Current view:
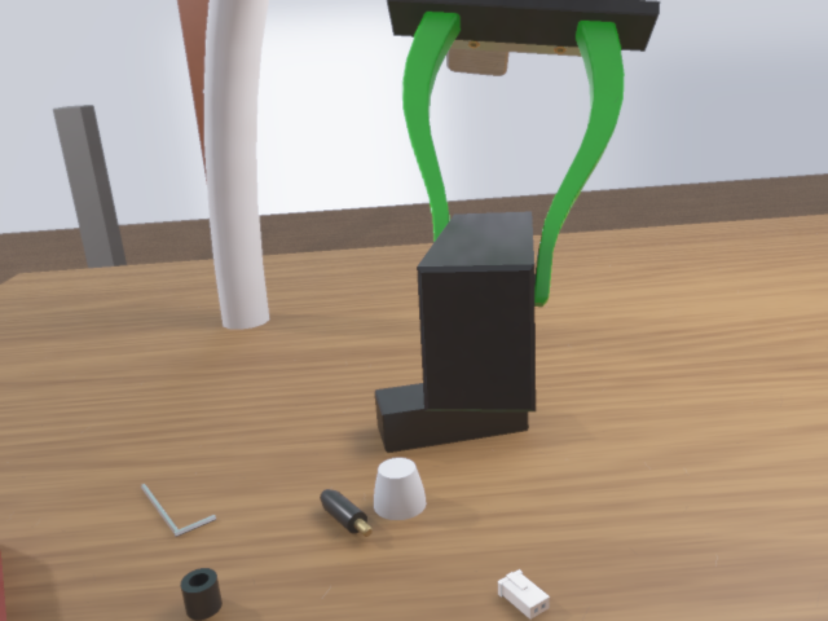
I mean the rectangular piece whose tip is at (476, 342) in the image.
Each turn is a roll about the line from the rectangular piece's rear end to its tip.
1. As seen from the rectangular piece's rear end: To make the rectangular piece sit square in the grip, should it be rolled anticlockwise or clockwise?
Anticlockwise

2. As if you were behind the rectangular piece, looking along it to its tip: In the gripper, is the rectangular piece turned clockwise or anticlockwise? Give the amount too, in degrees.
7° clockwise
